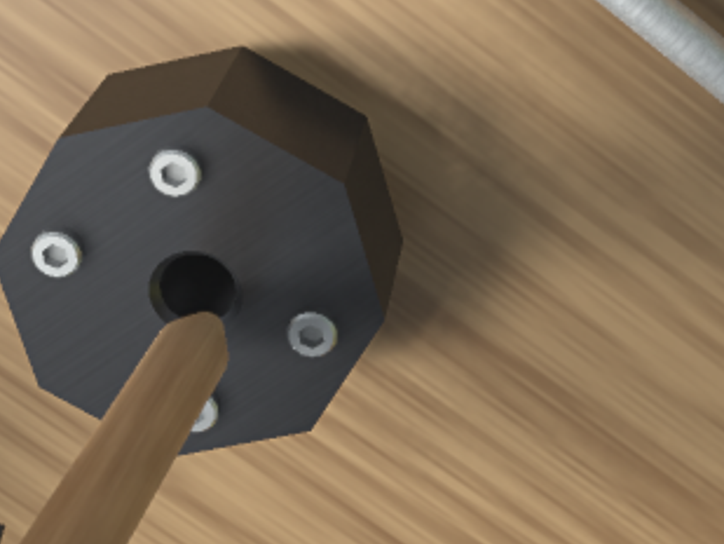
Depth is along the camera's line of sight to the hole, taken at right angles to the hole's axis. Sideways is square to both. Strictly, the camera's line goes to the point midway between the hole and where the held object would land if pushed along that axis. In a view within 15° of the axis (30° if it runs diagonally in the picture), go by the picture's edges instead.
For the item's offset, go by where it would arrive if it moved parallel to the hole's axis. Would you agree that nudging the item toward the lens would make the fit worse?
No

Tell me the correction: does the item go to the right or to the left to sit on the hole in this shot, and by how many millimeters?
To the left, 2.8 millimeters

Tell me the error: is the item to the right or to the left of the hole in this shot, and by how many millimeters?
To the right, 2.8 millimeters

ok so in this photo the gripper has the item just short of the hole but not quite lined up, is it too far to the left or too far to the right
too far to the right

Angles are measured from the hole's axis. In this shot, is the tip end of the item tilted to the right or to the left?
It's tilted to the right.

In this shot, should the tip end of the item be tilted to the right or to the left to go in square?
It should be tilted to the left.

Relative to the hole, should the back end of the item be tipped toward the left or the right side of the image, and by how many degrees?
Toward the right side, 5 degrees
